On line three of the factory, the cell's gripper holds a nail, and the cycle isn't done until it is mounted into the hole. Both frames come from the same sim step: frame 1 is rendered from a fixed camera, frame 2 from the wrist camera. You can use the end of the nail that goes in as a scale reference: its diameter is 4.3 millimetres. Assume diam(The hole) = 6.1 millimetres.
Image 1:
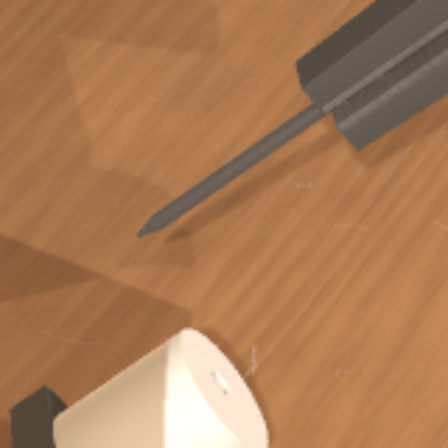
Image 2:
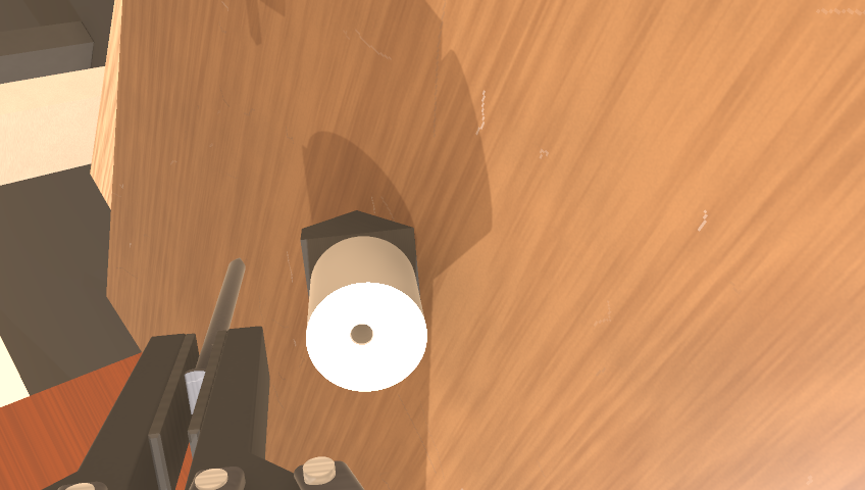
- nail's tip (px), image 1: (136, 236)
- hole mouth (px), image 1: (220, 382)
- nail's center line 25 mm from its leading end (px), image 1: (220, 178)
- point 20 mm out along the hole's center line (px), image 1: (288, 336)
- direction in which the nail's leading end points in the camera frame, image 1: [-0.80, 0.56, 0.23]
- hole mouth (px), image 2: (362, 334)
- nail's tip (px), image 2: (239, 258)
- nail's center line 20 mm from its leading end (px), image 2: (230, 288)
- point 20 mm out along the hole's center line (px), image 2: (363, 368)
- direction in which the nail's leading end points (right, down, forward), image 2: [-0.10, -0.34, 0.93]
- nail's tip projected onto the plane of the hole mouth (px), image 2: (240, 257)
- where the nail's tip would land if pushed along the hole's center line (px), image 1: (132, 239)
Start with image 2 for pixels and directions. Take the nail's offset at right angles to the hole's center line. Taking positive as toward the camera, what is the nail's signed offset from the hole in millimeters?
+19.6 mm
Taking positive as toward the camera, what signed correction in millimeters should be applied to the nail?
-19.6 mm
